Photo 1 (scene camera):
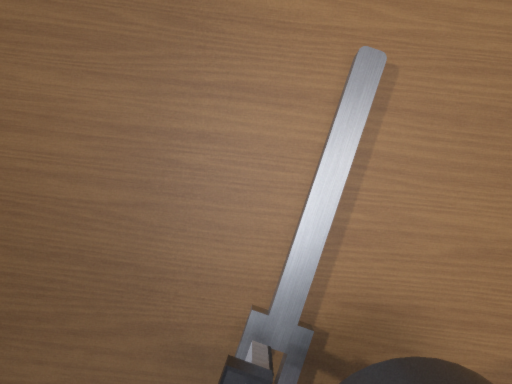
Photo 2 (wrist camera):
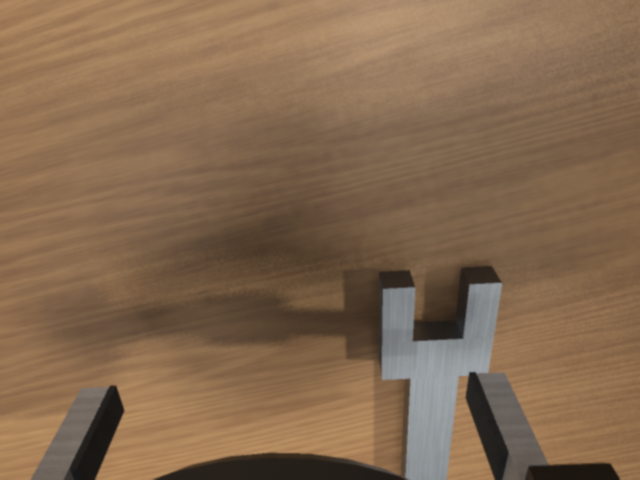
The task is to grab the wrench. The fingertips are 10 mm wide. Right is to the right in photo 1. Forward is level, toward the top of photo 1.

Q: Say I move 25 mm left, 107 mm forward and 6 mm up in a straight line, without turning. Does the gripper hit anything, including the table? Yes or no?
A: No
